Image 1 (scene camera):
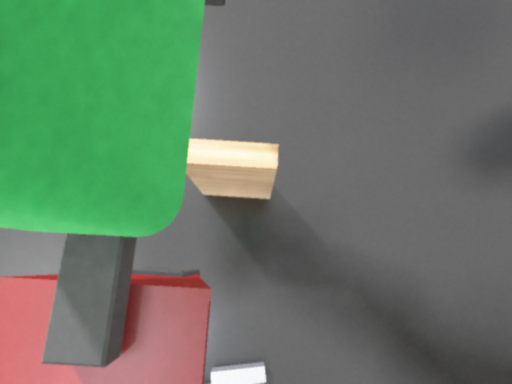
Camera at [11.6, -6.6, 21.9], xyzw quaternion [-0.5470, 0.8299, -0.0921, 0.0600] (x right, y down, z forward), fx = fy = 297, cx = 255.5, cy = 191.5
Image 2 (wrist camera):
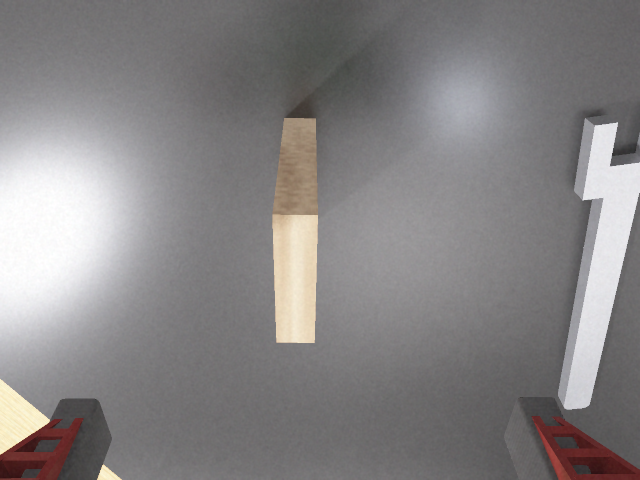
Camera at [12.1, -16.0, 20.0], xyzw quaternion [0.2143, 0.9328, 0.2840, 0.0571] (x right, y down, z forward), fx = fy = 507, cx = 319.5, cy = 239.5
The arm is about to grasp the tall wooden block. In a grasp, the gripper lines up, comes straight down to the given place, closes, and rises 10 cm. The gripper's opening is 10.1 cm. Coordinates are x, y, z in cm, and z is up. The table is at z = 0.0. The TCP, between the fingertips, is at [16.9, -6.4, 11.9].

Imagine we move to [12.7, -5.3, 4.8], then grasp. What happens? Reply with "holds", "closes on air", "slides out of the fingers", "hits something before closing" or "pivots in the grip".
hits something before closing

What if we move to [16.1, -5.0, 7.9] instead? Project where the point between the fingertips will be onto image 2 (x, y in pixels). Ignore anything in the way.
[349, 329]
